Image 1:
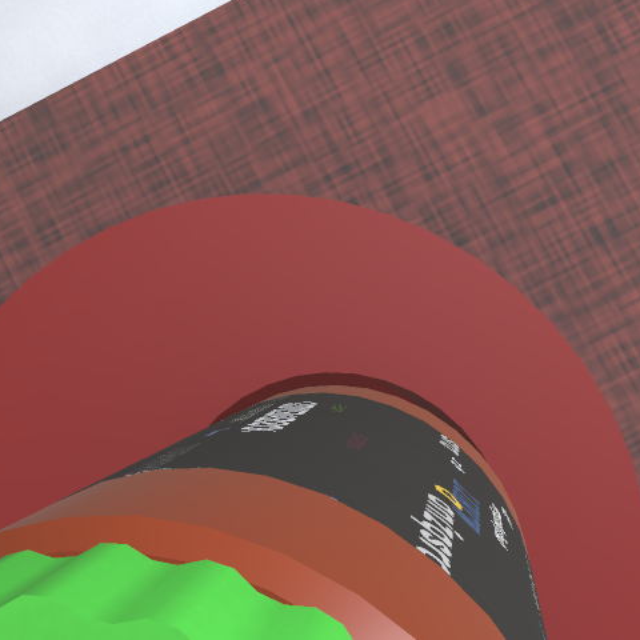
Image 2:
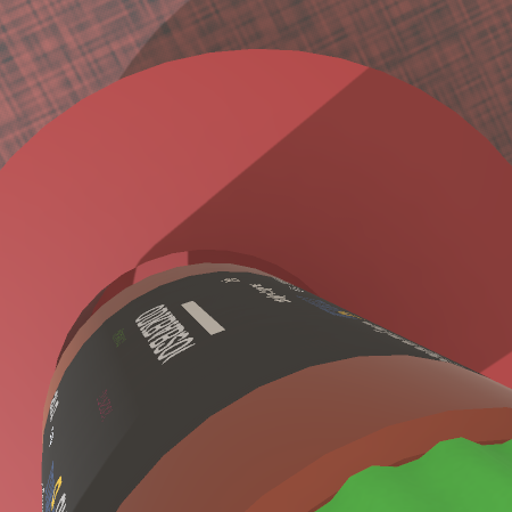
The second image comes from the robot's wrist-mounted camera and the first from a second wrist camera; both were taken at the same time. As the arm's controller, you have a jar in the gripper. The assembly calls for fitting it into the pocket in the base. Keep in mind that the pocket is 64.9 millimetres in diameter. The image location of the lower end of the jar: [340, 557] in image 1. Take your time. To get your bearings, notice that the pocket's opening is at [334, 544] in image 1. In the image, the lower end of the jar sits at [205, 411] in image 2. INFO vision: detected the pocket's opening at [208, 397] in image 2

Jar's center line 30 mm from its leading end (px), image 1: [313, 611]
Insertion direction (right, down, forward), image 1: [0.08, 0.06, 0.99]
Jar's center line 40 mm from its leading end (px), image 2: [253, 483]
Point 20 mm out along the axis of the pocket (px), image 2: [200, 431]
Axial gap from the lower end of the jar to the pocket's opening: 9.2 mm
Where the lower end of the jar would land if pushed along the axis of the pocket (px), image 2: [209, 396]
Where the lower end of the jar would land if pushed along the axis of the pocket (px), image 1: [333, 545]

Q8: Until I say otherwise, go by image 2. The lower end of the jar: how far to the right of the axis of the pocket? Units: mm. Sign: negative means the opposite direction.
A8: 0.1

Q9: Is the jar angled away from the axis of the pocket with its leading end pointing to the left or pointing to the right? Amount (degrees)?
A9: Left, 14.4 degrees

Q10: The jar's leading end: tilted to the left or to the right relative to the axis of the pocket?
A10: Left

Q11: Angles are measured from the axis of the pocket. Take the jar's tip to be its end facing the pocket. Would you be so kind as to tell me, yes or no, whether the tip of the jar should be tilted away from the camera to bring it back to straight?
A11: No

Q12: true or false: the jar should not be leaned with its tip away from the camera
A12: true

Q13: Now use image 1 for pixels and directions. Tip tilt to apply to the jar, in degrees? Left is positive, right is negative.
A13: +15.3°

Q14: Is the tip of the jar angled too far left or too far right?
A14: Too far right

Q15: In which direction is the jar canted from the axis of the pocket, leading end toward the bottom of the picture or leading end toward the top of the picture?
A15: Up

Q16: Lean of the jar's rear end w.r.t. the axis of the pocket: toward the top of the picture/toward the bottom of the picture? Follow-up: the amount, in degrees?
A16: Down, 2.0 degrees
